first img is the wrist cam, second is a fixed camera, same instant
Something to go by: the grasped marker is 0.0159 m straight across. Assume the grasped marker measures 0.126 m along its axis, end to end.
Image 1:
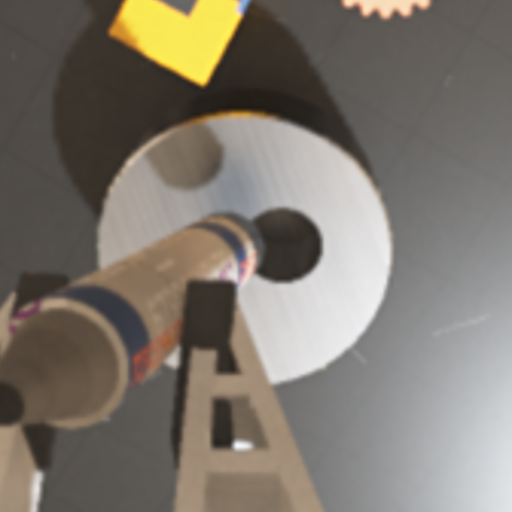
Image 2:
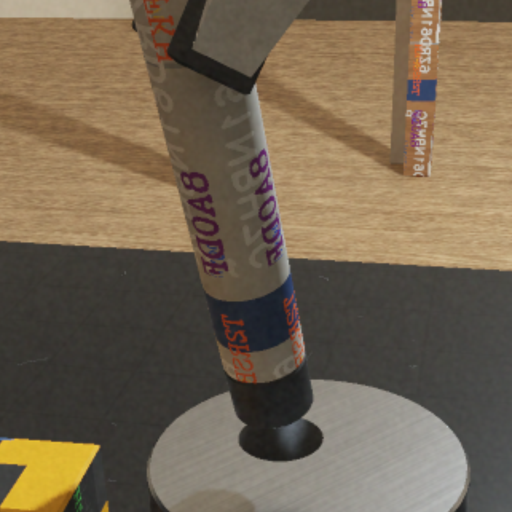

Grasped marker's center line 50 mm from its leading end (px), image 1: [169, 288]
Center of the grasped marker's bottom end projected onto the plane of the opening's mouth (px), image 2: [275, 470]
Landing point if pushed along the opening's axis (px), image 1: [231, 224]
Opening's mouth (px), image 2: [280, 437]
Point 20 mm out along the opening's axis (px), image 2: [279, 356]
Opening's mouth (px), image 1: [282, 246]
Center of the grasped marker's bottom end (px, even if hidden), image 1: [226, 247]
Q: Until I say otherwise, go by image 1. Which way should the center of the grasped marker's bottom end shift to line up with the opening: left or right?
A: Right
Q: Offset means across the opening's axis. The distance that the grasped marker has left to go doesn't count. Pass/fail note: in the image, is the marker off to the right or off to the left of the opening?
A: Off to the left
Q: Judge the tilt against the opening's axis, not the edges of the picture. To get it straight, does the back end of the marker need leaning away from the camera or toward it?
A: Away from the camera
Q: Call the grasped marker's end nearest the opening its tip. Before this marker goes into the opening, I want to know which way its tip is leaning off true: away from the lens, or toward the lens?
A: Away from the lens
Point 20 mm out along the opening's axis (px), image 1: [281, 277]
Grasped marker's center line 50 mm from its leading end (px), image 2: [225, 182]
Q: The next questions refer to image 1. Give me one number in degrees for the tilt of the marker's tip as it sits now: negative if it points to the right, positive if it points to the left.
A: -8°
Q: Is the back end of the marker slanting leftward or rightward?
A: It slants leftward.
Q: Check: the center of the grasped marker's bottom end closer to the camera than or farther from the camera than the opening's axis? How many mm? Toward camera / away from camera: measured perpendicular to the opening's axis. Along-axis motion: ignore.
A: Closer, 3.7 mm
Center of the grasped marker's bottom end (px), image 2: [274, 405]
